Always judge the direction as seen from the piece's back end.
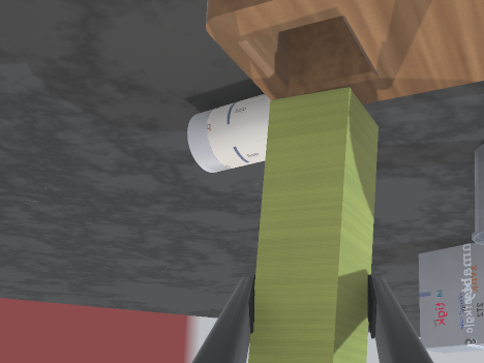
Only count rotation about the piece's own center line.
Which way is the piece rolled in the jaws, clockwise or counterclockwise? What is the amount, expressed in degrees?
Counterclockwise, 25°
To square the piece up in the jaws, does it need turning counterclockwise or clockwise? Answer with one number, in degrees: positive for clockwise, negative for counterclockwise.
25
